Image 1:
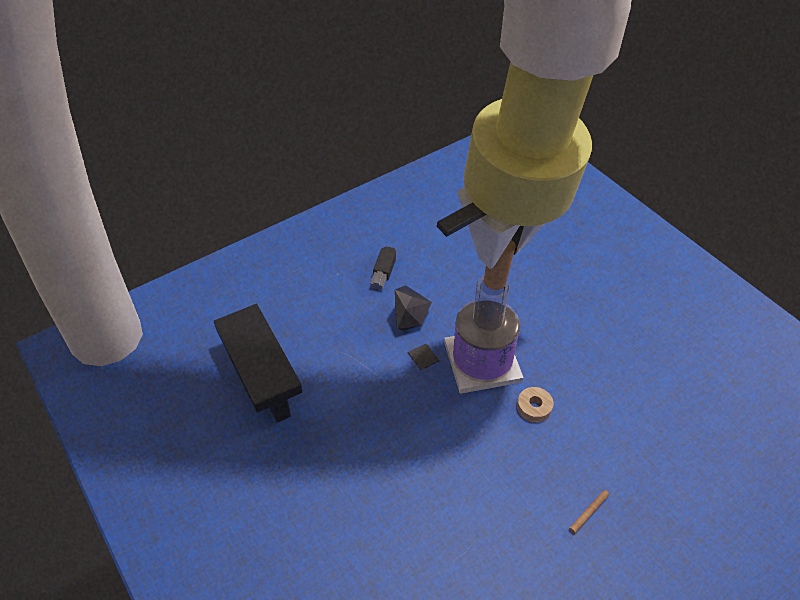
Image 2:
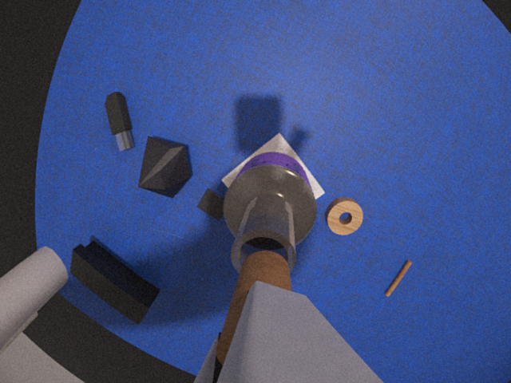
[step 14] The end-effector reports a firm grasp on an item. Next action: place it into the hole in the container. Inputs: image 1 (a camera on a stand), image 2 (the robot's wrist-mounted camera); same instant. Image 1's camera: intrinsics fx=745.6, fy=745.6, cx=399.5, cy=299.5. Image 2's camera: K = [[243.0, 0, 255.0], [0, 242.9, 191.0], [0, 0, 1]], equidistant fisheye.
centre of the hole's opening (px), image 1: [492, 286]
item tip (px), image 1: [494, 281]
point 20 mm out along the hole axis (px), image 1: [495, 268]
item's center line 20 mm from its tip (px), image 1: [498, 262]
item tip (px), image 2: [265, 271]
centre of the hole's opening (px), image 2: [263, 258]
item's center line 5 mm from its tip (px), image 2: [264, 279]
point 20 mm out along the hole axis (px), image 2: [257, 294]
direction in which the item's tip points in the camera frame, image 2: [0.08, -0.25, 0.96]
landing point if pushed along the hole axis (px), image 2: [266, 260]
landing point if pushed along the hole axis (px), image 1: [494, 287]
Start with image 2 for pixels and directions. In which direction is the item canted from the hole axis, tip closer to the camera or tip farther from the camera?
farther
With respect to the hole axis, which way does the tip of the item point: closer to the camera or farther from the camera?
farther
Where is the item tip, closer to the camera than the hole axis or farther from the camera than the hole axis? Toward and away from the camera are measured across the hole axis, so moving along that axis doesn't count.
farther
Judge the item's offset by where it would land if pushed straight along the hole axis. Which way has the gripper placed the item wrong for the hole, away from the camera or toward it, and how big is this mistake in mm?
Away from the camera, 1 mm.
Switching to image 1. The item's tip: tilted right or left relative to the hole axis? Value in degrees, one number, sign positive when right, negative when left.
-2.4
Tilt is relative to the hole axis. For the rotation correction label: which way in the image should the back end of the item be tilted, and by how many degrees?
Left, 2.4°
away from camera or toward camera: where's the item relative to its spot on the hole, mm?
toward camera, 1 mm
